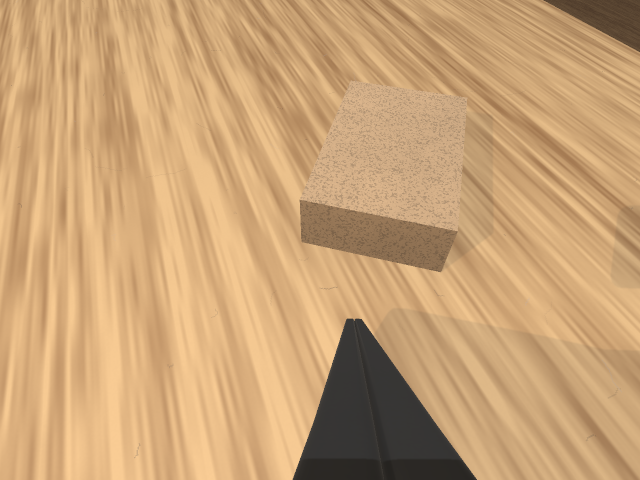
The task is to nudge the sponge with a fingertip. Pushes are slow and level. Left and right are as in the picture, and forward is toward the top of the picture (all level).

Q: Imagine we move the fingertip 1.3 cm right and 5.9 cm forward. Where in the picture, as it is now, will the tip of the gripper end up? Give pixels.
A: (375, 206)

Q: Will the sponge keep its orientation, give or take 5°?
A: Yes.

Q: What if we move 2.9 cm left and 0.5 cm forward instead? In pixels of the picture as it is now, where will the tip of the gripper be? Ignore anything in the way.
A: (267, 320)

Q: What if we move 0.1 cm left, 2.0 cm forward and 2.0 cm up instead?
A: (352, 251)
